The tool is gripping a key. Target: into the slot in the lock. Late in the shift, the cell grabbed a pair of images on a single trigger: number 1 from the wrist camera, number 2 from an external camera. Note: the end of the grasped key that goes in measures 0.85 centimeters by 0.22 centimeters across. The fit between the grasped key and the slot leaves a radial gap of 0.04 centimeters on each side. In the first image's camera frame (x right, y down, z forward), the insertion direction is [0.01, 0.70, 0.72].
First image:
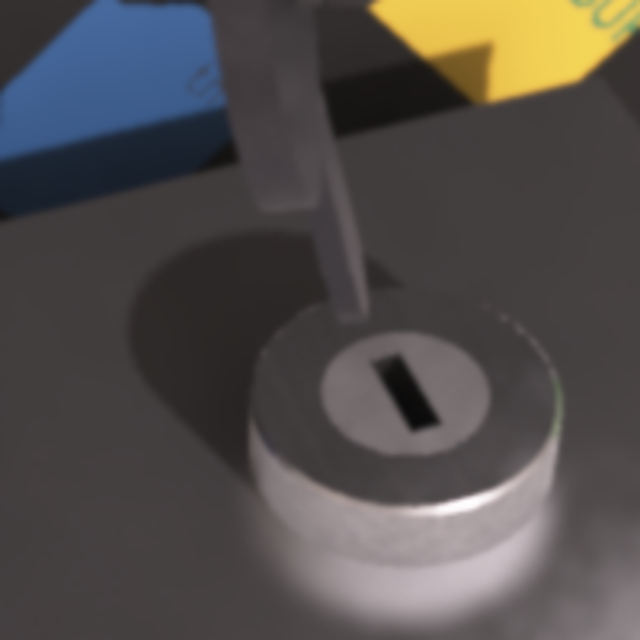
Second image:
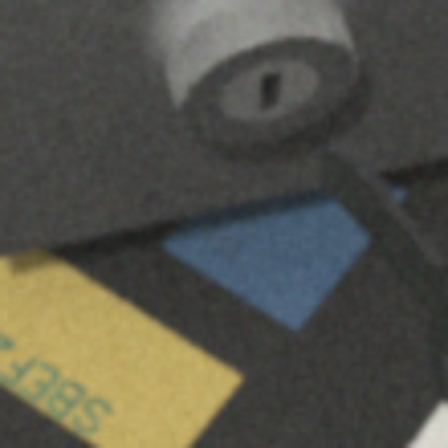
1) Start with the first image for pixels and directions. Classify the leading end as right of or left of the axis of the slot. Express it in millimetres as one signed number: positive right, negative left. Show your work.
Leading end at (354, 309), slot at (405, 392)
Gap along the axis ≈ 11.9 mm
Pushed straight in, it lands at (350, 408)
Its miss has a component of 54.1 px left
Scale that way ≈ 11.68 px/mm
Offset = 54.1 / 11.68 = 4.6 mm
Answer: -4.6

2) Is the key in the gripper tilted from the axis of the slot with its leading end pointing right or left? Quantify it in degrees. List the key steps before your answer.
Leading end at (354, 309)
30 mm back along its center line: (298, 107)
If it were straight, that would be at (366, 6)
The difference has a component of 60.4 px left
At about 14.31 px/mm, that's 60.4 / 14.31 = 4.2 mm
Its tail end leans asin(4.2 / 30) = 8° that way, so its leading end points right
Answer: Right, 8°

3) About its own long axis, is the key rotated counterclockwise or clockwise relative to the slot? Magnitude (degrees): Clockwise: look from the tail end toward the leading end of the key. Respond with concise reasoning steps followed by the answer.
Across its leading end, its midline runs from (341, 310) to (367, 307)
Matched to the slot, that would run from (342, 314) to (366, 303)
So it's rolled about 21° clockwise
Answer: Clockwise, 21°

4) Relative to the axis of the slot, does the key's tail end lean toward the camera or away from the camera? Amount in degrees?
Toward, 18°

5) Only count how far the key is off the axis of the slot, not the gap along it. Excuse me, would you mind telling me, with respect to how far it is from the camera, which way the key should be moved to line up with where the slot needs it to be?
Farther from the camera

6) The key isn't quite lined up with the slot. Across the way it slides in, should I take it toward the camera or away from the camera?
away
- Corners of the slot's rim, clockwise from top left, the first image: (368, 361), (399, 352), (443, 424), (411, 434)
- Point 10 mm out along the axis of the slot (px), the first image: (411, 309)
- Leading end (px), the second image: (327, 150)
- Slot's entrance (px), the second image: (270, 91)
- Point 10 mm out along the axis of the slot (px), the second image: (288, 147)
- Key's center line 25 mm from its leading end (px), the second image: (422, 258)
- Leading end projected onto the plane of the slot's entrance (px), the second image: (304, 83)

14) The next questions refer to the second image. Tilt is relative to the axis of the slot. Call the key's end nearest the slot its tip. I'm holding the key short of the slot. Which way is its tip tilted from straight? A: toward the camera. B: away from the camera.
B
